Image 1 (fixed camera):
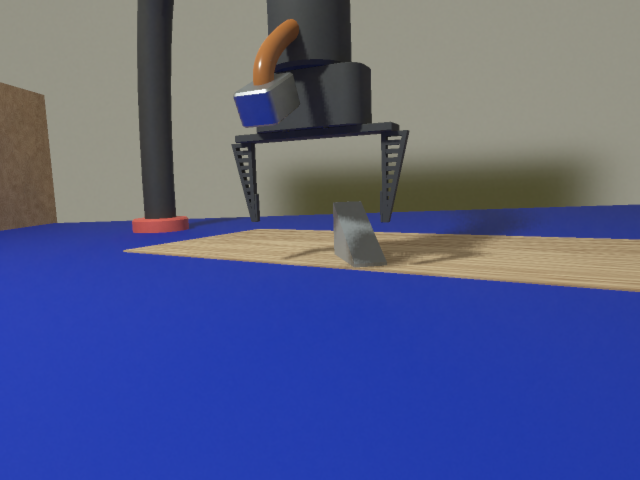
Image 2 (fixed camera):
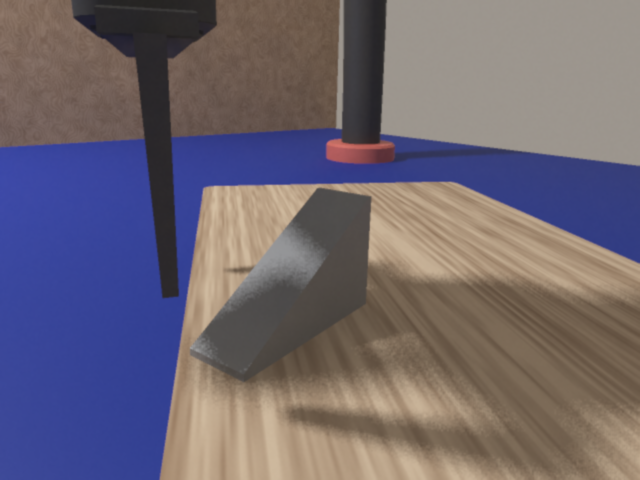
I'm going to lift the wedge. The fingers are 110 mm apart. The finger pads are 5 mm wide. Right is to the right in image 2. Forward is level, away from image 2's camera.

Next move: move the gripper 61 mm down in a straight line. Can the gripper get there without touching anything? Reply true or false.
false
